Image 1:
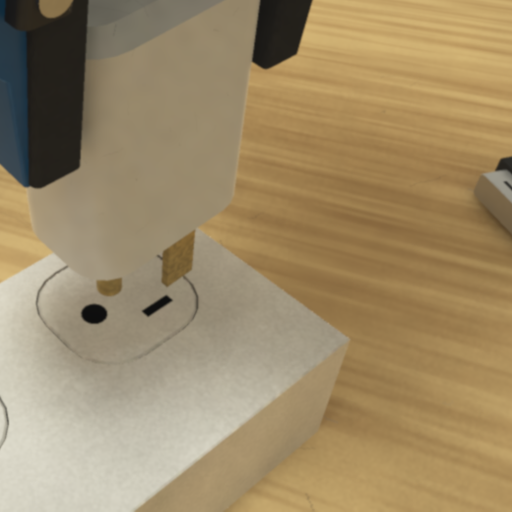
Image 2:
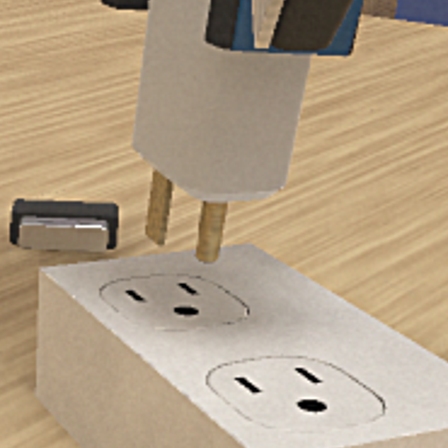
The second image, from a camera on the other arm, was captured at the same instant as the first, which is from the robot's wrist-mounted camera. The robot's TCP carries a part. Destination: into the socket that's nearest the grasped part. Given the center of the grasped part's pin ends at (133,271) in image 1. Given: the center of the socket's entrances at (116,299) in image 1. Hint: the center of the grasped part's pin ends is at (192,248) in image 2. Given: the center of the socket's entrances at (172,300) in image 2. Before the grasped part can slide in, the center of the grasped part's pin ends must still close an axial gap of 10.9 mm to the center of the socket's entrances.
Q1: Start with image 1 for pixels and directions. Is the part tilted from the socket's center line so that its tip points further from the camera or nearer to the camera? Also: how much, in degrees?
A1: Further, 4 deg
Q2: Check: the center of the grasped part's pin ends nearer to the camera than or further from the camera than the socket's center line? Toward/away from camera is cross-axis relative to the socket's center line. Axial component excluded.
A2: Nearer
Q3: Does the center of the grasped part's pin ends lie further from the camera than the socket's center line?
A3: No
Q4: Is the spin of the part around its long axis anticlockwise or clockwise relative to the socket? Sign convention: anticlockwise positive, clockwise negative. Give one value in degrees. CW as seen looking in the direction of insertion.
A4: 0
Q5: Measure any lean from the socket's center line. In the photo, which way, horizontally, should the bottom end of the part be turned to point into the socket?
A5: Left
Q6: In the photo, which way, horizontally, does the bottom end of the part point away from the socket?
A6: Right
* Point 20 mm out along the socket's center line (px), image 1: (118,226)
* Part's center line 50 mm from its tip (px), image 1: (132,45)
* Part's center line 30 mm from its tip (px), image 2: (216,103)
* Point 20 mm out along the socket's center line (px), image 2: (181,207)
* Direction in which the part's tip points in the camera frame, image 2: [-0.08, 0.85, 0.53]
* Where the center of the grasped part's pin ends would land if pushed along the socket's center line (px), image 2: (188,297)
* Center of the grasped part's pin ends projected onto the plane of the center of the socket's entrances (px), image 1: (131,309)
